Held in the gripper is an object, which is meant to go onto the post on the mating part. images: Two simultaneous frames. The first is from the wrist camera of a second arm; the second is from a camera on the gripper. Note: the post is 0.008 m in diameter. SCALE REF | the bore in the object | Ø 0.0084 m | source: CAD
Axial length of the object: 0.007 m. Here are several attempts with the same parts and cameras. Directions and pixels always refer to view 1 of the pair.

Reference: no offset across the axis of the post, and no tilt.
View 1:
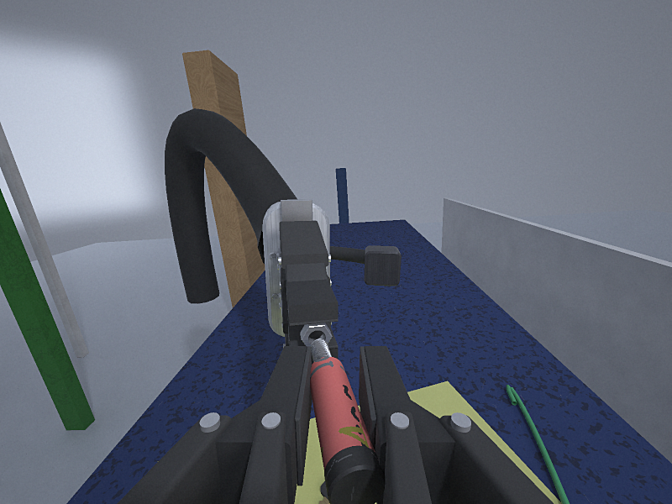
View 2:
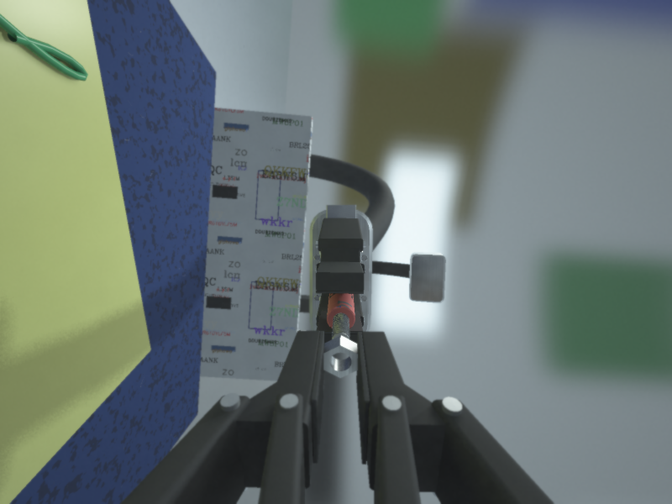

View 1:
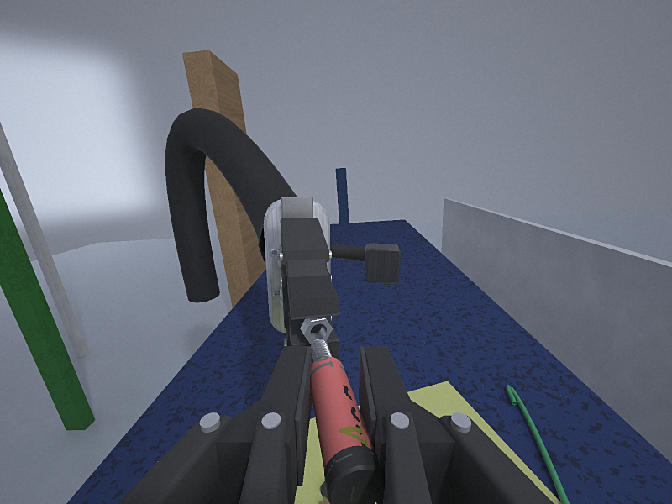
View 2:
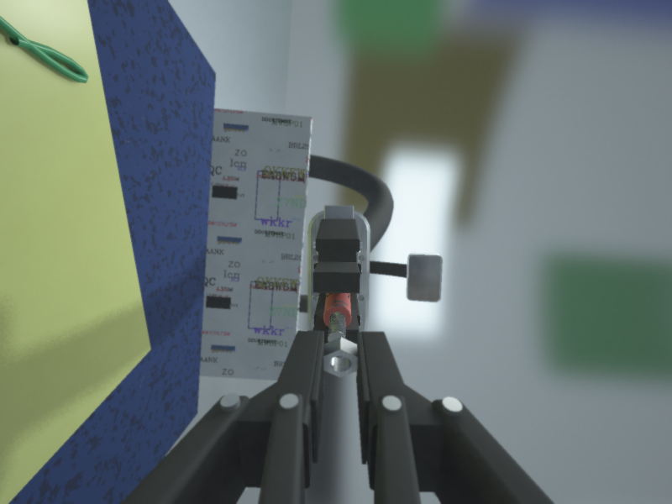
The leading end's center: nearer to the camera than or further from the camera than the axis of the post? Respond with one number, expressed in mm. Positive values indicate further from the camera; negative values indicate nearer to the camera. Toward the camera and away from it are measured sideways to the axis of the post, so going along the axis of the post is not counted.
-1
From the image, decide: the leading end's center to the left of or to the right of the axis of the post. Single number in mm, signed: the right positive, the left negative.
2

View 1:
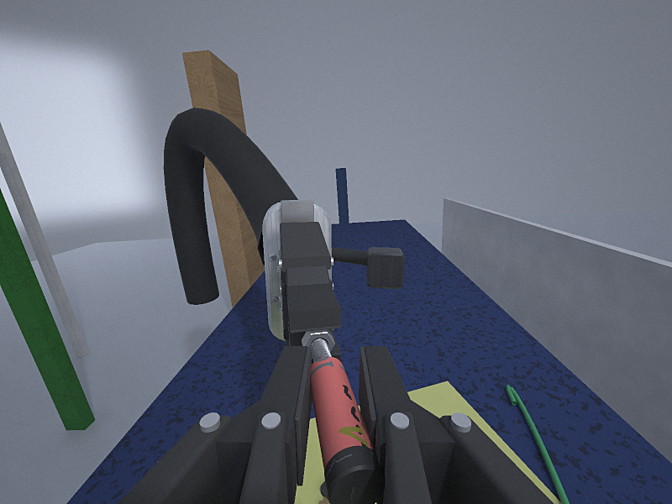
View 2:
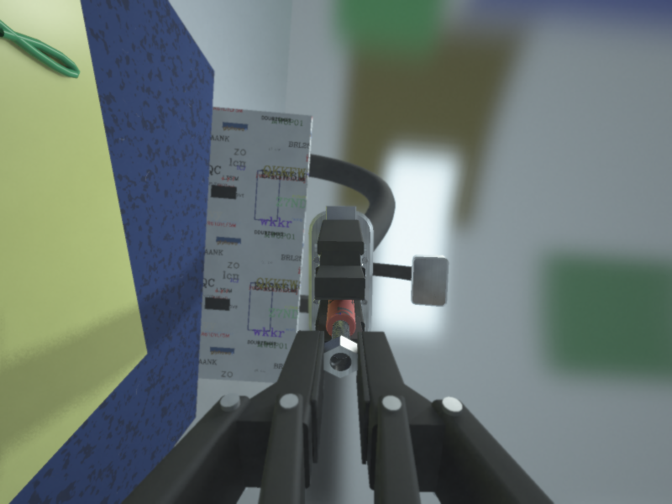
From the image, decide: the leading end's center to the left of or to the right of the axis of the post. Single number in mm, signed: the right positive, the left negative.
0

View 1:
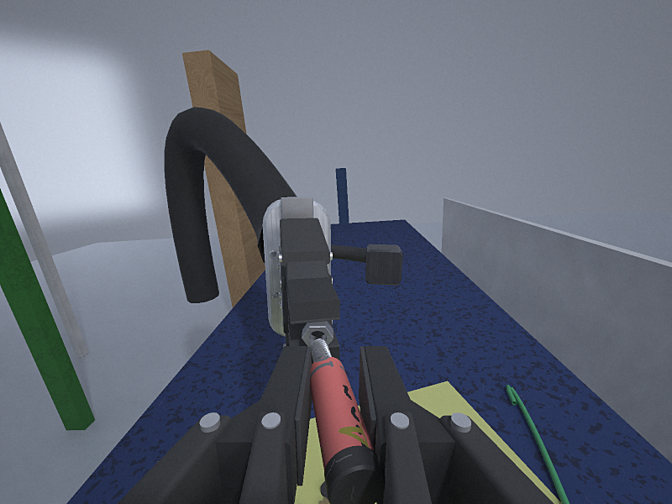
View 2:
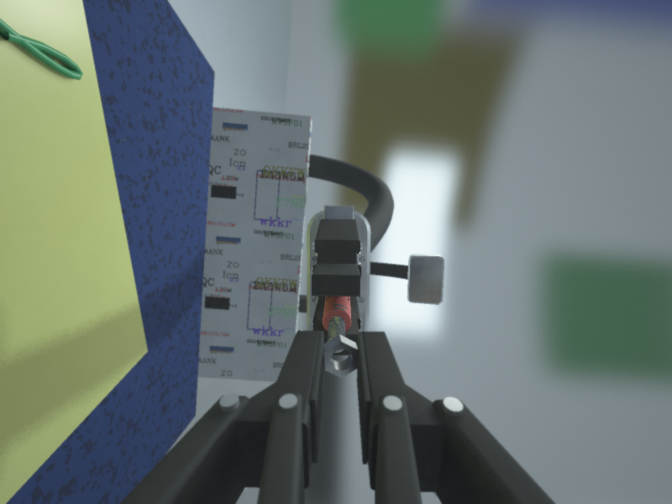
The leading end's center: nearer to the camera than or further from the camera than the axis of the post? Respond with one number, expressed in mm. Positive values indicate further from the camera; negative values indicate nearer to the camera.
-1

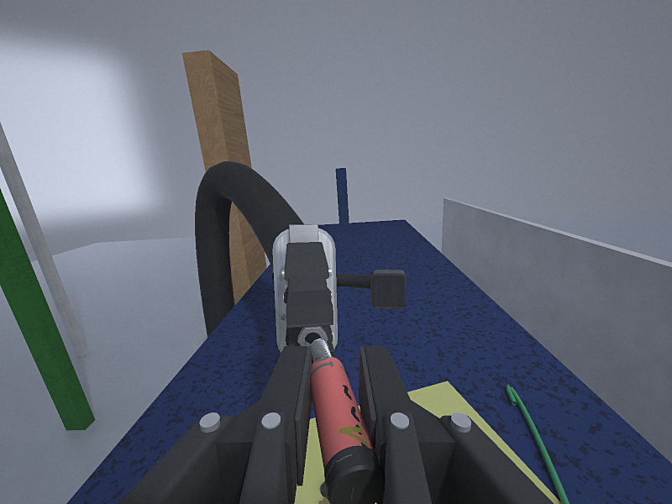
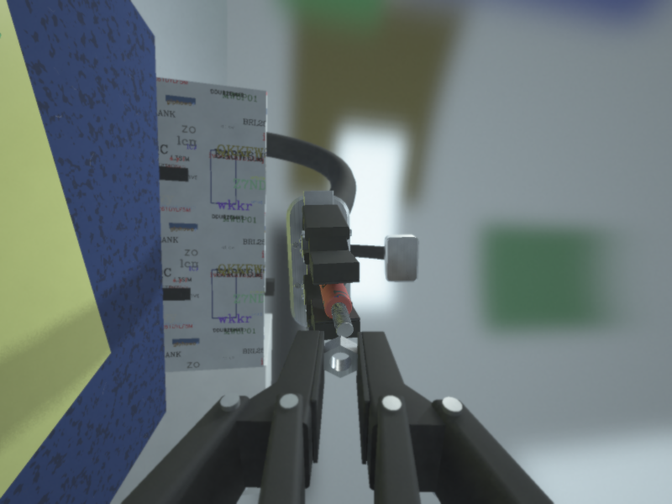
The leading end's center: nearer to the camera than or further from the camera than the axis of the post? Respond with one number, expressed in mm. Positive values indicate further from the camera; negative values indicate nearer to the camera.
3
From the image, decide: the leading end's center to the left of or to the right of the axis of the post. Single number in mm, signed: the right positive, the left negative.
-2

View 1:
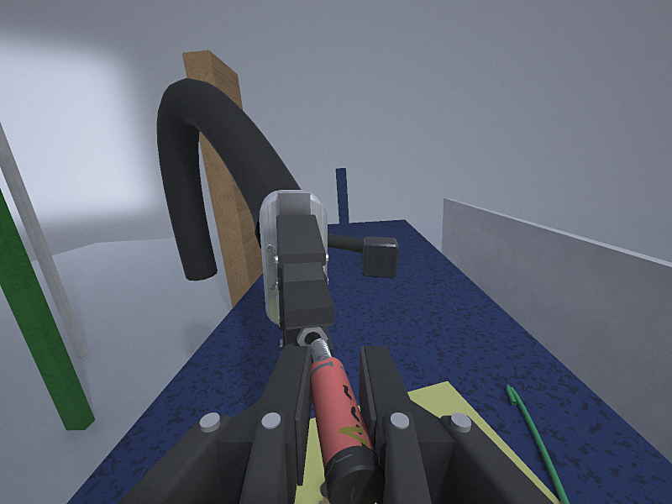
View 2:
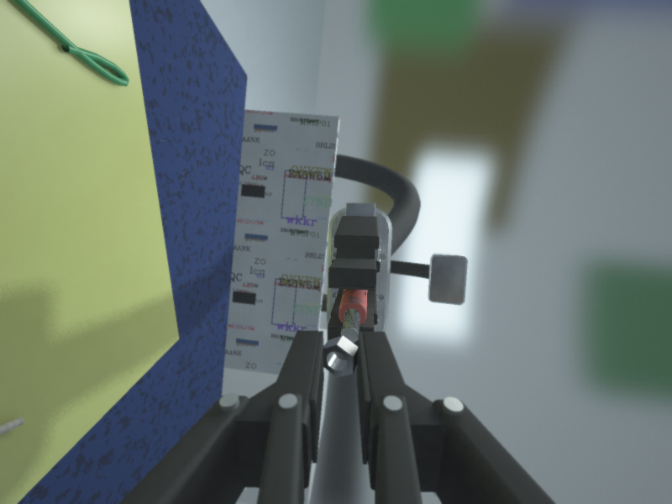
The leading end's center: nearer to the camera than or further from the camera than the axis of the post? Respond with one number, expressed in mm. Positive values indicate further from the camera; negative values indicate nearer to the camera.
2
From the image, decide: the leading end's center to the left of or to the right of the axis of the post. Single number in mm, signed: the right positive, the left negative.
-2
